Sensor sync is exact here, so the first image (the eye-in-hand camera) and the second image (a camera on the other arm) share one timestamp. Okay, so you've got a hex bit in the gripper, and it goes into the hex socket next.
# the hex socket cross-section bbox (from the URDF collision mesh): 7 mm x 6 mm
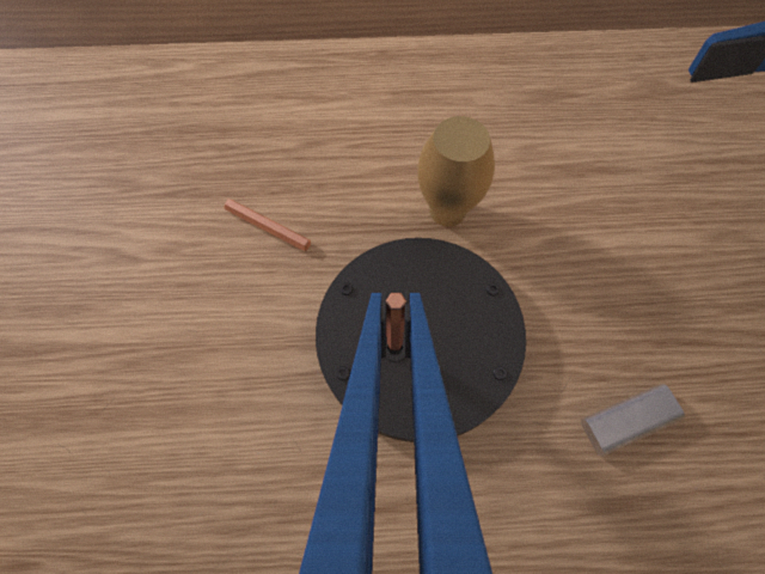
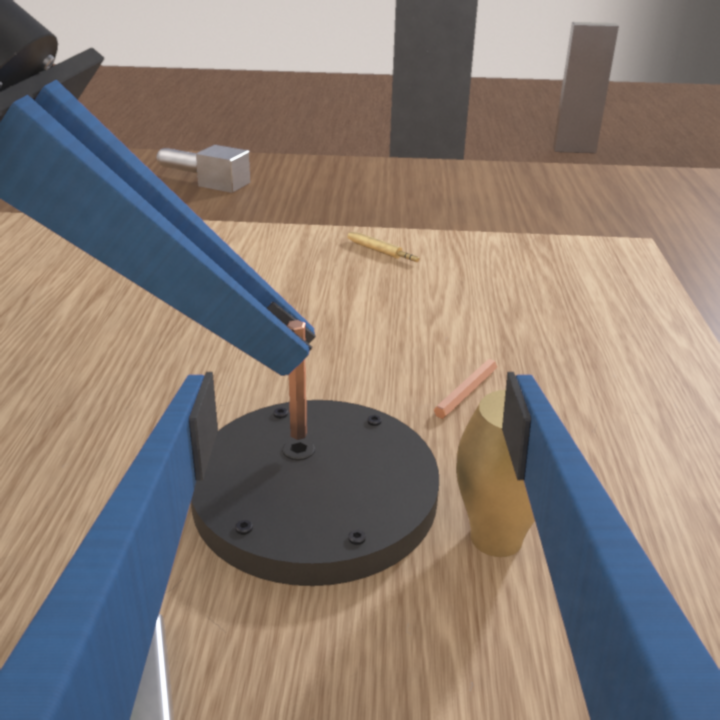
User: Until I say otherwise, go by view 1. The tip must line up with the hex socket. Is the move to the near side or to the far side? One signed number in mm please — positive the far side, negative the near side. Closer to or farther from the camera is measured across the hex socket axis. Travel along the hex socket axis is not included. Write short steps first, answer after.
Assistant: View 1: tip at (395, 343), hex socket at (395, 347)
View 2: tip at (298, 435), hex socket at (298, 447)
Let g be the gap along the axis, d the offset away from view 1's camera, and s the offset to the right in view 1
s ≈ 0.0 mm
In view 1 it looks 1.7 mm out along the axis: 0.27 g + 0.96 d = 1.7
In view 2 it looks 4.4 mm out along the axis: 0.79 g - 0.12 d - 0.61 s = 4.4
Solving: g = 5.6 mm, d = 0.2 mm
Final answer: -0.2
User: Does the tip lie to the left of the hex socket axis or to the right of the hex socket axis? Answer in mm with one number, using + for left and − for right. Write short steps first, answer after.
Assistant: Tip at (395, 343), hex socket at (395, 347)
Gap along the axis ≈ 5.6 mm
Pushed straight in, it lands at (395, 347)
Its miss has a component of 0.0 px right
Scale that way ≈ 2.42 px/mm
Offset = 0.0 / 2.42 = 0.0 mm
Final answer: 0.0
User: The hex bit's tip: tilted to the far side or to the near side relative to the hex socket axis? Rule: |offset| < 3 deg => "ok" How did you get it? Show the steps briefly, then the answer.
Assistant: If it were straight, the hex bit would be seen about 16° from end-on
It's seen about 16° from end-on
Its back end leans 16 - 16 = 0°
Final answer: ok
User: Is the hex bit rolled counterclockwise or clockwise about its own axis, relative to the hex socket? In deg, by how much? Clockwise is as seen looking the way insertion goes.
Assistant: 0 deg
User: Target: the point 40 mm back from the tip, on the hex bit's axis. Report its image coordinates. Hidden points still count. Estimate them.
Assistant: (395, 308)
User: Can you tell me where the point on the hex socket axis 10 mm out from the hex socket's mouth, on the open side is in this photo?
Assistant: (395, 340)
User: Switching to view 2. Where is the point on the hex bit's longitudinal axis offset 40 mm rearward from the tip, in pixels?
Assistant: (296, 341)
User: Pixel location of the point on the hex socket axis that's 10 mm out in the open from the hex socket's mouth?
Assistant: (298, 425)
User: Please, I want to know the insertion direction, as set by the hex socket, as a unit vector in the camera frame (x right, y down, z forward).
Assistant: [-0.02, 0.85, 0.53]
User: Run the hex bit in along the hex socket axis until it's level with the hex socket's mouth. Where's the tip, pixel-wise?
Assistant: (299, 447)
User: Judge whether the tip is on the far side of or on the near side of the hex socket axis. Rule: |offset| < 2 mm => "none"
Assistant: none
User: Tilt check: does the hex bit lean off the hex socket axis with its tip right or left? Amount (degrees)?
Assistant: 0 deg
